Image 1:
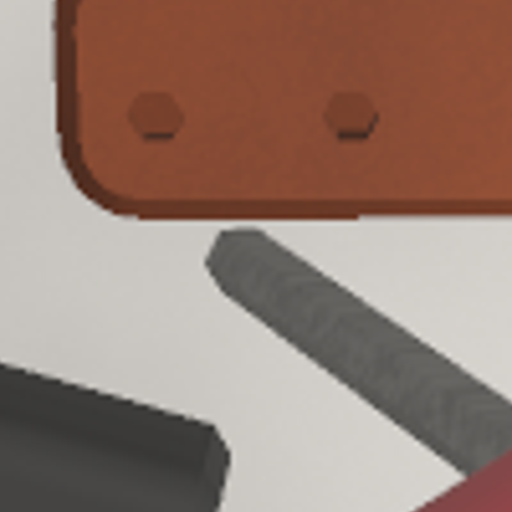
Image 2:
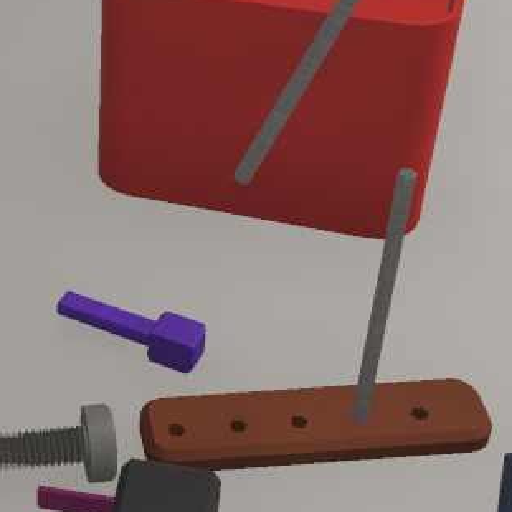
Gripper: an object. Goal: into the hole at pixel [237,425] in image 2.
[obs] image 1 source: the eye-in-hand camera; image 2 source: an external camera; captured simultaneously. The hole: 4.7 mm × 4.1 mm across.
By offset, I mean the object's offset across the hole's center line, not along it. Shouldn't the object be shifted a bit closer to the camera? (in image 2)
Yes

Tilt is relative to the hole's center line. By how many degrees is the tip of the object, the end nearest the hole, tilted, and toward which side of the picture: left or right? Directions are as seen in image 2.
21° to the left

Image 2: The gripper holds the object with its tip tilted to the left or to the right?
The tip is tilted to the left.

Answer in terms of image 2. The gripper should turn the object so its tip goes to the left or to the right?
So the tip goes to the right.

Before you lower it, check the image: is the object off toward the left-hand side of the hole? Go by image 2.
Yes
